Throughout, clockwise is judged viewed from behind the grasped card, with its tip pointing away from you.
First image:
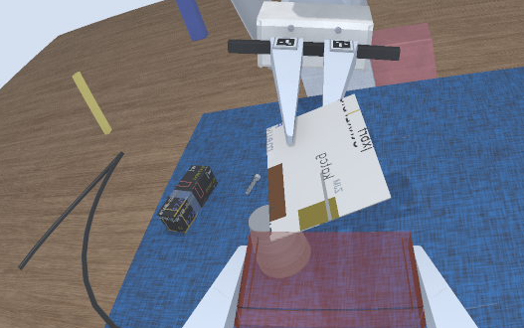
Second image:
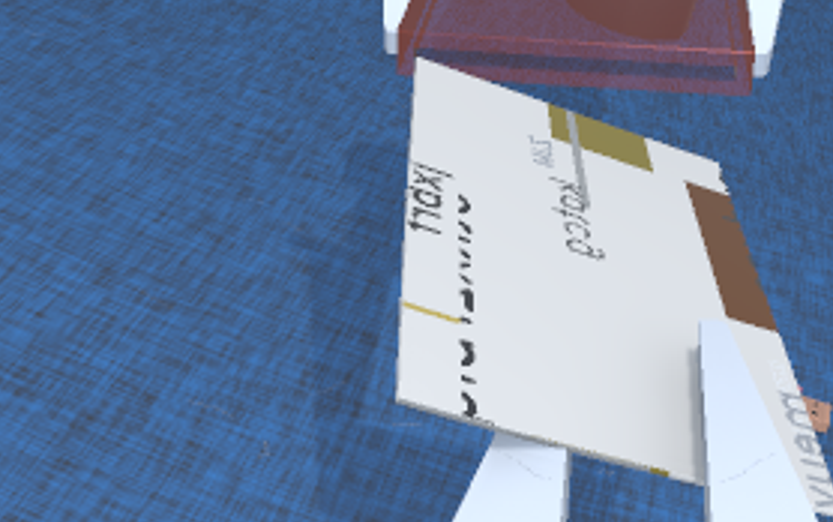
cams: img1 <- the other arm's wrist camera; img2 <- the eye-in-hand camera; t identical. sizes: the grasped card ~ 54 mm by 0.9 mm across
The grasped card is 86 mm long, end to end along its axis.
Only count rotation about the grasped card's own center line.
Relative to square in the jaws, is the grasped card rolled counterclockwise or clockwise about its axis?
Clockwise

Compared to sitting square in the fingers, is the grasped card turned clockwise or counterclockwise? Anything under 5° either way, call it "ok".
Clockwise
